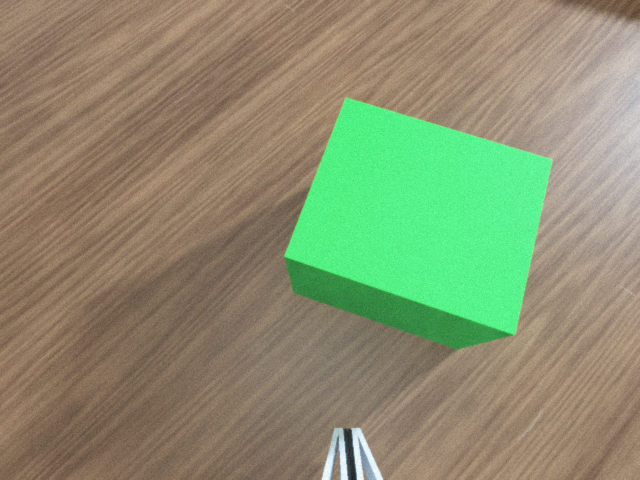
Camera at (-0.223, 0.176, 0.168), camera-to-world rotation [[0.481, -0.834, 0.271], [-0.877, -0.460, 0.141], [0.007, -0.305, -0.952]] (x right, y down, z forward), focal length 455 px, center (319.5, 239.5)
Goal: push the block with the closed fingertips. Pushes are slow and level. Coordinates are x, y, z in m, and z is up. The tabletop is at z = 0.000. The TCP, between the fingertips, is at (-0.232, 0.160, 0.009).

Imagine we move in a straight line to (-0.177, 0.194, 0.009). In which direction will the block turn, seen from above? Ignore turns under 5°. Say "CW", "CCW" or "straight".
CW

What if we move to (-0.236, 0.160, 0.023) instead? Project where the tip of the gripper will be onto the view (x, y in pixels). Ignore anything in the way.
(343, 454)
